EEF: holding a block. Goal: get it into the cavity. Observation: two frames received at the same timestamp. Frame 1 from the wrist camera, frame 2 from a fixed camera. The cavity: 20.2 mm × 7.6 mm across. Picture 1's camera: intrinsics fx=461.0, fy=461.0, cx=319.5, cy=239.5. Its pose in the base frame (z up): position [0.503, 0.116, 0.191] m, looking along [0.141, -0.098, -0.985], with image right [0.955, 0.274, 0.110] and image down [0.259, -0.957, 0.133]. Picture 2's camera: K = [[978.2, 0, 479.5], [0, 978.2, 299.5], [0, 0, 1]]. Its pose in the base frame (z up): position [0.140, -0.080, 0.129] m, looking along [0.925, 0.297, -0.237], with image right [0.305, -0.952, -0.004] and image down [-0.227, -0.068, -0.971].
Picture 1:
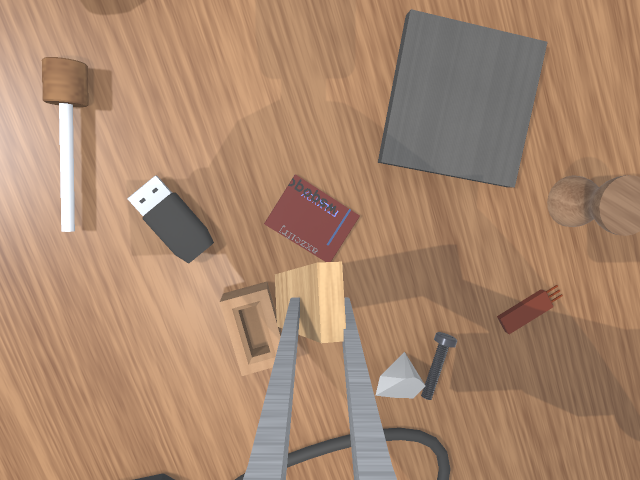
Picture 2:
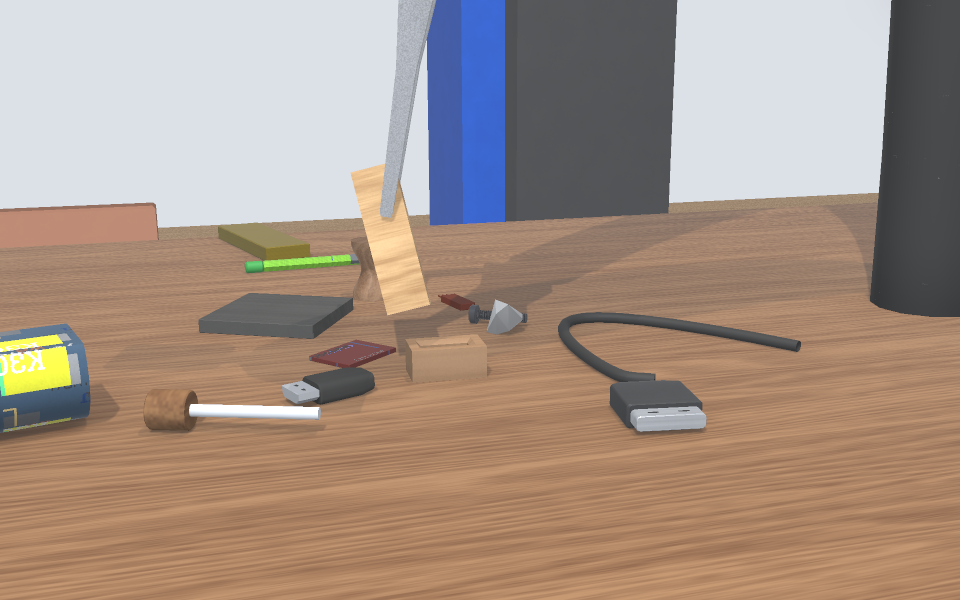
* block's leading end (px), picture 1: [284, 299]
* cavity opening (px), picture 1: [254, 333]
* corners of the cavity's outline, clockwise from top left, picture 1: [237, 311], [256, 306], [270, 353], [251, 359]
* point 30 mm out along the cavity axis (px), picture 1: [251, 363]
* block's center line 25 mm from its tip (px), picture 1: [298, 300]
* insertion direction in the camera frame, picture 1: [-0.11, -0.13, 0.99]
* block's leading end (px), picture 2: [409, 309]
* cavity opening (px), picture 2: [445, 342]
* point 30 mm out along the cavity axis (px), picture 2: [444, 273]
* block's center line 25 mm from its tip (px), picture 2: [394, 253]
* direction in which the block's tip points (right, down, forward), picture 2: [0.24, 0.97, 0.07]
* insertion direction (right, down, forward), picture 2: [0.00, 0.97, 0.24]
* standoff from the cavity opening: 11.5 mm
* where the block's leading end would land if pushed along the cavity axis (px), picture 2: [410, 334]
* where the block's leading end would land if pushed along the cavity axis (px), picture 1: [283, 292]
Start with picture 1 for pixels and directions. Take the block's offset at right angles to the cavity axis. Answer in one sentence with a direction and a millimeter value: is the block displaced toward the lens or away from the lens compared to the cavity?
It is displaced 16.4 mm toward the lens.
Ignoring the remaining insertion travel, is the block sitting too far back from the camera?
No.
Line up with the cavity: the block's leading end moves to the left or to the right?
left
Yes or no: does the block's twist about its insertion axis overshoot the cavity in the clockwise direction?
Yes
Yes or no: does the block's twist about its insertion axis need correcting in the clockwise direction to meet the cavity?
No
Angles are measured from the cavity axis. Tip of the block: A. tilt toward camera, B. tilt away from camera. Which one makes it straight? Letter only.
A
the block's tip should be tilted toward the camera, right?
yes
